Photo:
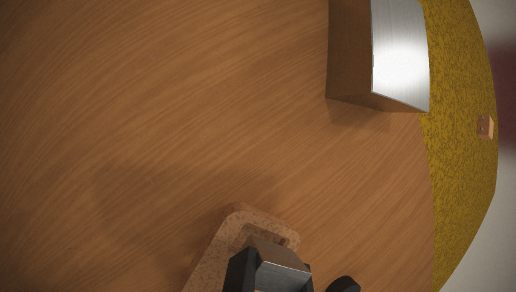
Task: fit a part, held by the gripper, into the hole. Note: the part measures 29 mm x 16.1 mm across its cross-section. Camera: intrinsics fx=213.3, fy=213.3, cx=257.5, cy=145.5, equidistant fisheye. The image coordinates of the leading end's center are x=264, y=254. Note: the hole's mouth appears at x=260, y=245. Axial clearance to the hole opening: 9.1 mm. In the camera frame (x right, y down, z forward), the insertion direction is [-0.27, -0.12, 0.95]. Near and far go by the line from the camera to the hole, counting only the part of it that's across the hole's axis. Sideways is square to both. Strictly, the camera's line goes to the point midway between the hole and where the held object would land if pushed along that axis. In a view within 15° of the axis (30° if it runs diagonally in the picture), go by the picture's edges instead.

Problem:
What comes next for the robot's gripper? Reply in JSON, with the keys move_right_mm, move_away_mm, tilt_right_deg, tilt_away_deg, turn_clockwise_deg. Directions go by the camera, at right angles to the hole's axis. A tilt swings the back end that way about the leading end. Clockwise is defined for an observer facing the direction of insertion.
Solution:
{"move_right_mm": 0.0, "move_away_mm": 0.2, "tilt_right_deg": 0, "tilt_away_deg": 0, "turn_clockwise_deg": 0}

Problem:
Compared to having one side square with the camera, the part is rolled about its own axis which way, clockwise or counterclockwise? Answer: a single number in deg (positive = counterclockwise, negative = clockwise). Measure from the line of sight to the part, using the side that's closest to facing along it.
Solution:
35
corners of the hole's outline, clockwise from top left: x=245, y=225, x=287, y=241, x=273, y=262, x=230, y=248
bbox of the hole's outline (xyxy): [230, 225, 287, 262]
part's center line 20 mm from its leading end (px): x=278, y=277
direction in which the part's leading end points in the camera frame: [-0.28, -0.12, 0.95]
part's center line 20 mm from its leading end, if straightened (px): x=277, y=277
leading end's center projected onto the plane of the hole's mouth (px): x=260, y=245
